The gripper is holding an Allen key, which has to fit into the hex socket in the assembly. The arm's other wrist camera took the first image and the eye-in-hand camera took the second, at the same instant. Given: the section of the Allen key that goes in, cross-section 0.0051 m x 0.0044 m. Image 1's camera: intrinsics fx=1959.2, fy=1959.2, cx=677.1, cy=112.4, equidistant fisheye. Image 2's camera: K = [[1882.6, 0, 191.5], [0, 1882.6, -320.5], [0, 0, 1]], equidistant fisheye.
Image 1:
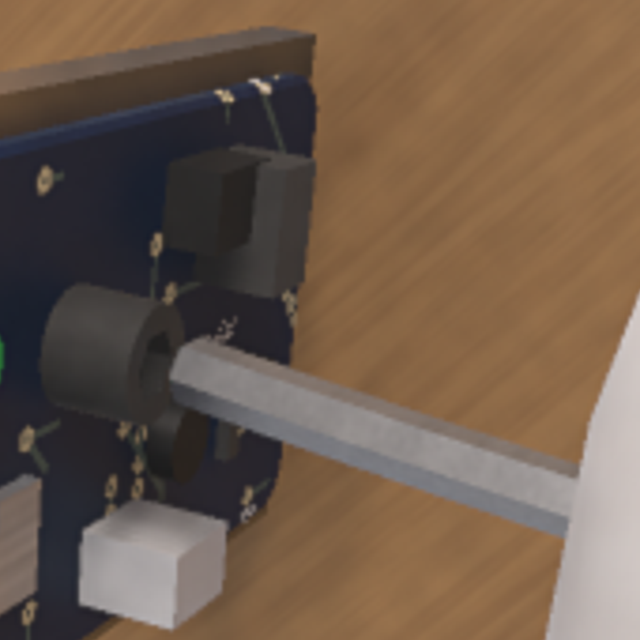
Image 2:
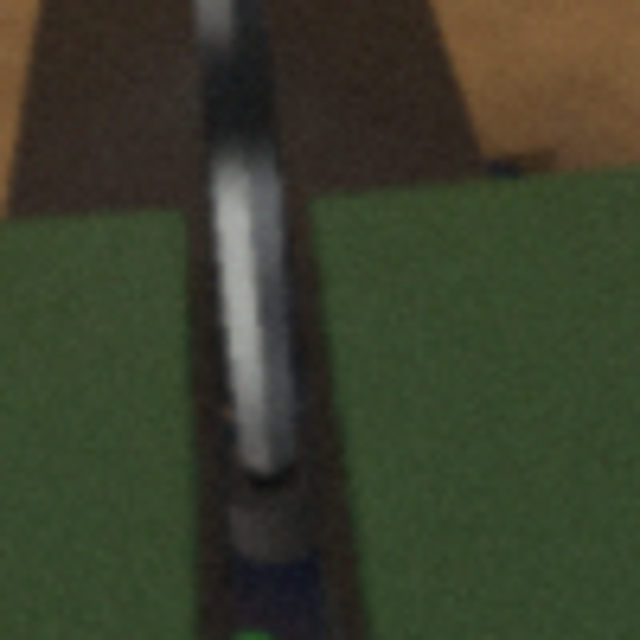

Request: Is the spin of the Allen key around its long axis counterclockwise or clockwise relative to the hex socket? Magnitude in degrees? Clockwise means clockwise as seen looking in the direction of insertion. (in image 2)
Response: Counterclockwise, 3 degrees

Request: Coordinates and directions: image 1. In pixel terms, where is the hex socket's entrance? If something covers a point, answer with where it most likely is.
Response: (155, 365)

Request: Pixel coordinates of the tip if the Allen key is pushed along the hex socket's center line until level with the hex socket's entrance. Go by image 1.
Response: (160, 362)

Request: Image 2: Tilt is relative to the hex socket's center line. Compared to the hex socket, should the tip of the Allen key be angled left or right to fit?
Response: Right.

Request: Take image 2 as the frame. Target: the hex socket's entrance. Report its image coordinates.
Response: (271, 471)

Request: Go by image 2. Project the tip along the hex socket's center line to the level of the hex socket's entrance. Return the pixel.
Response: (270, 465)

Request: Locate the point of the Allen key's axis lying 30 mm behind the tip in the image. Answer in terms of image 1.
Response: (561, 497)

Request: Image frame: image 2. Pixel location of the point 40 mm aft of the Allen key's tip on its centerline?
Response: (240, 121)

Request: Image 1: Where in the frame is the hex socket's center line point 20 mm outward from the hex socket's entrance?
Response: (410, 423)

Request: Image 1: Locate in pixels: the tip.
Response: (184, 368)

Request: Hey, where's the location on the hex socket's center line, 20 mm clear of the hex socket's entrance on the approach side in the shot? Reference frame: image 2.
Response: (238, 313)

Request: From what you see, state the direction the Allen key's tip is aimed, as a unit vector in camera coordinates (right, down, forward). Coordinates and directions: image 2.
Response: [0.08, 0.86, 0.51]

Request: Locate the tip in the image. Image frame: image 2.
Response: (267, 450)

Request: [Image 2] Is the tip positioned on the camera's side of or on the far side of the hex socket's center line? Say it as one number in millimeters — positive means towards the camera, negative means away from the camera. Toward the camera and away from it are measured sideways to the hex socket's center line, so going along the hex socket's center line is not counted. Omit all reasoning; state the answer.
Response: -0.7

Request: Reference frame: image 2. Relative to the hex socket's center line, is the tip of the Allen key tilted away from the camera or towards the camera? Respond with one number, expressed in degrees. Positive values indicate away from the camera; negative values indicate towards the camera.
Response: +5

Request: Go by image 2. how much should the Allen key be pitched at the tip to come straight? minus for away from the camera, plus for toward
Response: +5°
